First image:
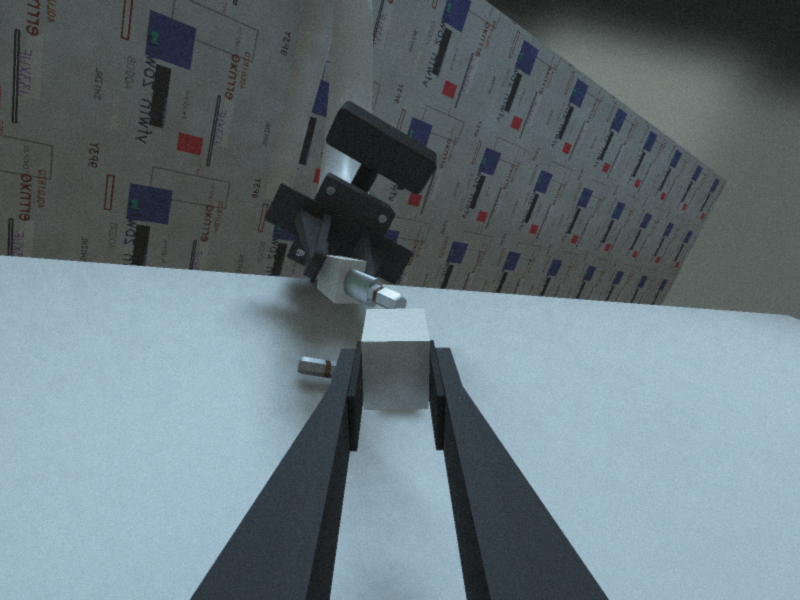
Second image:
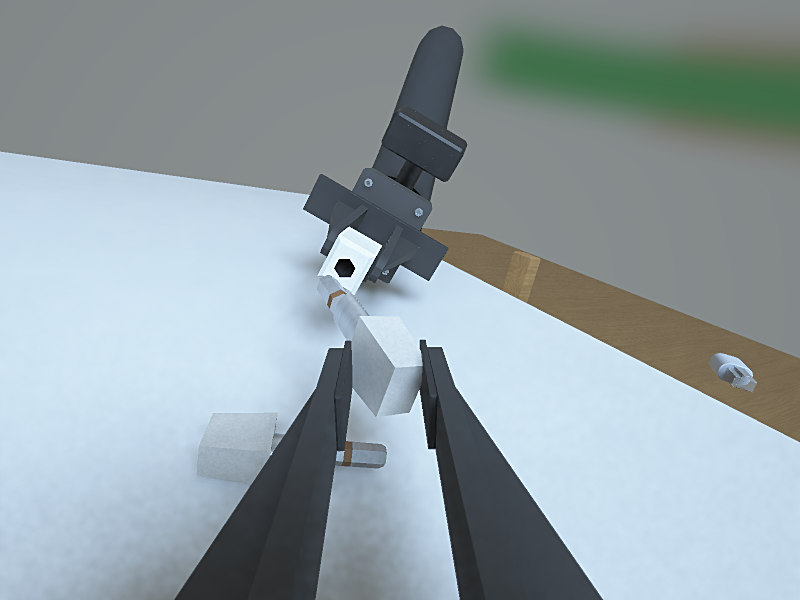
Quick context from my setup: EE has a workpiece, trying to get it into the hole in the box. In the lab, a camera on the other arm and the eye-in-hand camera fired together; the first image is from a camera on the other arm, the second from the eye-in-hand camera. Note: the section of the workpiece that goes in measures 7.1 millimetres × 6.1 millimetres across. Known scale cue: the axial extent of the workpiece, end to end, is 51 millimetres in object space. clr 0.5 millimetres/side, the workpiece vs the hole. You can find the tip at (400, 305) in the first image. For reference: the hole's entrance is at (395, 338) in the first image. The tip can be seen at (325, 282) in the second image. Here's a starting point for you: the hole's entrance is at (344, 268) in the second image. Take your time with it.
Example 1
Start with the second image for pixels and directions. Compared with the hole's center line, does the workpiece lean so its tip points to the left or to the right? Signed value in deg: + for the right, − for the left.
-31
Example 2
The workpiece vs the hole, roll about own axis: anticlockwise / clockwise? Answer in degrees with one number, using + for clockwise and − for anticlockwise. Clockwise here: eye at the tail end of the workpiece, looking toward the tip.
-13
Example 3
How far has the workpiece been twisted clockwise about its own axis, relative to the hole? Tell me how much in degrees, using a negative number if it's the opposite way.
-13
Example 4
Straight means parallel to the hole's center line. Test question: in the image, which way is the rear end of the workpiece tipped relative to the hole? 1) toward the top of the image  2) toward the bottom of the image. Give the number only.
2
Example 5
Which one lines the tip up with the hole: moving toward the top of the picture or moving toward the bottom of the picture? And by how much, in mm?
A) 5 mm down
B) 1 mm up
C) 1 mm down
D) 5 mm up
C
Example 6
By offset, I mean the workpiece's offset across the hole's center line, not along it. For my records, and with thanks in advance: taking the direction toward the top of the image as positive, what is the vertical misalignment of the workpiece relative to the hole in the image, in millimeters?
+1 mm
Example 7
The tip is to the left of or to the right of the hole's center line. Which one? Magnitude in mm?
Left, 1 mm
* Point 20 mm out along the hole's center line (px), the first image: (395, 313)
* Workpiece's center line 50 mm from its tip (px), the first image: (330, 272)
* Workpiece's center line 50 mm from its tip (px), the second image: (400, 387)
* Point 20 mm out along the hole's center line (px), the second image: (333, 281)
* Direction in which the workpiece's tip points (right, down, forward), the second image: [-0.47, -0.52, 0.72]
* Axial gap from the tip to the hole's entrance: 26 mm
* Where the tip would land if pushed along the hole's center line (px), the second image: (341, 264)
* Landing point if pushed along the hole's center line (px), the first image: (401, 336)
